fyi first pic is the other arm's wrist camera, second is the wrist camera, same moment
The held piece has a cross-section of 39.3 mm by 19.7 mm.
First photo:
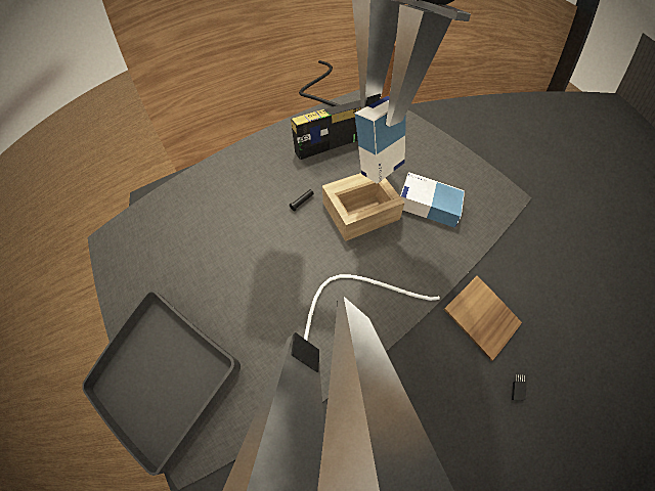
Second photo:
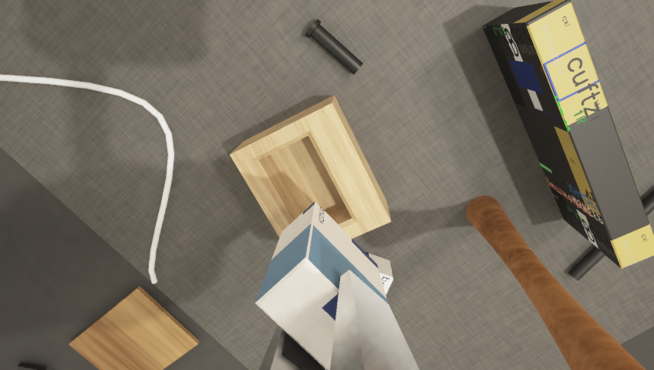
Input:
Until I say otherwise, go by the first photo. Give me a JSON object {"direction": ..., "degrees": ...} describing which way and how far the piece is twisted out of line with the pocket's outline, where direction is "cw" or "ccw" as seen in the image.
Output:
{"direction": "ccw", "degrees": 16.8}

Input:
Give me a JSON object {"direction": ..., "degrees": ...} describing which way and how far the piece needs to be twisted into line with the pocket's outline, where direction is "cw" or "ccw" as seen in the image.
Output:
{"direction": "cw", "degrees": 16.8}

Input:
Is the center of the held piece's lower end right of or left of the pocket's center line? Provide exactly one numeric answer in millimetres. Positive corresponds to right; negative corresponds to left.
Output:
14.6

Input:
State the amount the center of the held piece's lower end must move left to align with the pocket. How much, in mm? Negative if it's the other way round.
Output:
14.6

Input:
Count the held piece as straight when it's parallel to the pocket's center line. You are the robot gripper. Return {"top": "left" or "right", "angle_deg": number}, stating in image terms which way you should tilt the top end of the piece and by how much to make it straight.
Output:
{"top": "right", "angle_deg": 8.1}

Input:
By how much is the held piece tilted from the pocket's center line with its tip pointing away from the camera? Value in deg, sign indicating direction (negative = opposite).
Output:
-1.1

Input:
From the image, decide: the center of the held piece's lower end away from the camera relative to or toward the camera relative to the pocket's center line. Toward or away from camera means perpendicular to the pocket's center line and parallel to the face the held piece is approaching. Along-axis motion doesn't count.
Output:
away

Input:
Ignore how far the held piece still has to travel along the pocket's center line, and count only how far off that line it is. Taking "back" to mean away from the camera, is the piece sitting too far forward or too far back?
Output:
too far back
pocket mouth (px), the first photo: [364, 196]
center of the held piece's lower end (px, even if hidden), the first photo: [383, 169]
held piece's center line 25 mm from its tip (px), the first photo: [382, 147]
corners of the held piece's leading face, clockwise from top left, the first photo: [362, 174], [389, 156], [403, 163], [377, 183]
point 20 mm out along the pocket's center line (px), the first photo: [366, 181]
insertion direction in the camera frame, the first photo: [0.03, 0.53, 0.85]
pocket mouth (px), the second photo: [305, 191]
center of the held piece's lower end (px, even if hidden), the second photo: [330, 247]
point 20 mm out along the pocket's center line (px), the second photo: [301, 206]
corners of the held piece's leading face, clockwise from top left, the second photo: [284, 231], [314, 203], [374, 263], [344, 289]
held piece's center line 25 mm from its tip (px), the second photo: [329, 270]
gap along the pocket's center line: 25.3 mm
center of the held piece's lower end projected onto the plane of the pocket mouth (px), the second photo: [332, 223]
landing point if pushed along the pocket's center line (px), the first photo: [380, 187]

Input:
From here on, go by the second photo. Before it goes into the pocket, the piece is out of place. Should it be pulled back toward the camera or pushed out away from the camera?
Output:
Pulled back

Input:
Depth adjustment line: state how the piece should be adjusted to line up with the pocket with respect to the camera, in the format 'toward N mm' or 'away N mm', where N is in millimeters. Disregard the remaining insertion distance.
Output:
toward 14.3 mm
